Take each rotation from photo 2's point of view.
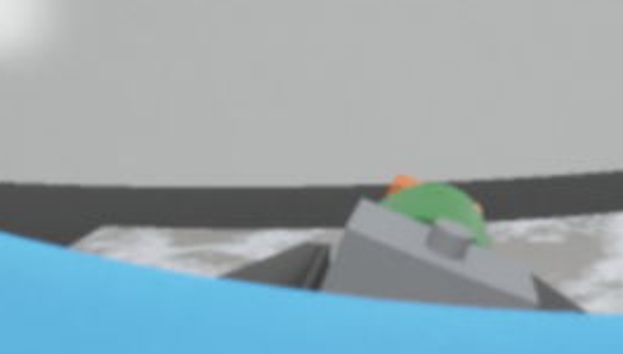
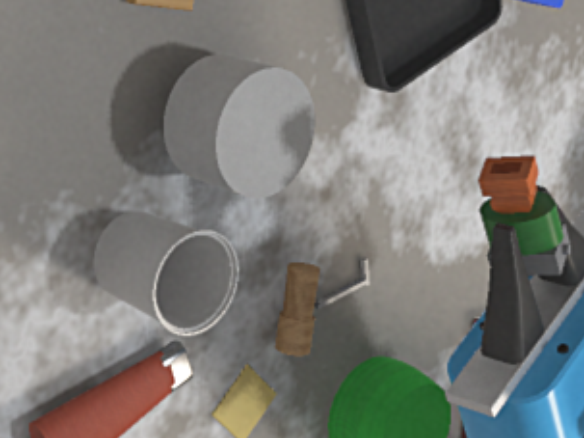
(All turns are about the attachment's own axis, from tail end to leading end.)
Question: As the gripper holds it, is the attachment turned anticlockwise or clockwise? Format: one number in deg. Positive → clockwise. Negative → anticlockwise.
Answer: -18
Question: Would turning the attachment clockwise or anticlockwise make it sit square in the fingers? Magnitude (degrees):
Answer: clockwise, 18°
